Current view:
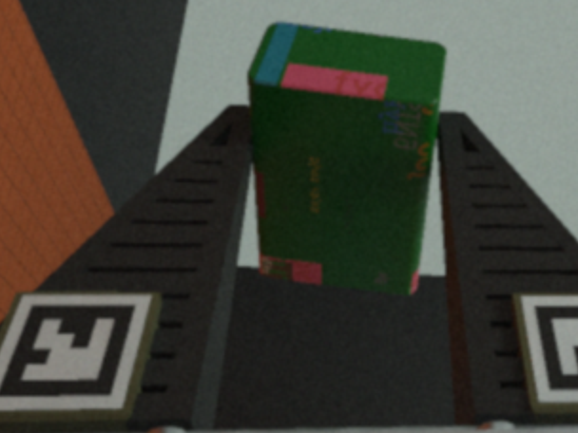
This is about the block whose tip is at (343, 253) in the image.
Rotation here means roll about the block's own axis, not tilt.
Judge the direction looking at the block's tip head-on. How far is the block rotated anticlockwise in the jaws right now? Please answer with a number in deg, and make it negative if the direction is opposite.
8.7
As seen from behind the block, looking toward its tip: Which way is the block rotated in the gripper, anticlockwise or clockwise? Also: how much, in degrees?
clockwise, 8.7°
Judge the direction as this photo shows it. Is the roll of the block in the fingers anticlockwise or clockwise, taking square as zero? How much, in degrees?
clockwise, 8.7°
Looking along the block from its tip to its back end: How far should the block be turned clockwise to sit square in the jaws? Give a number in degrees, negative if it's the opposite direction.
8.7
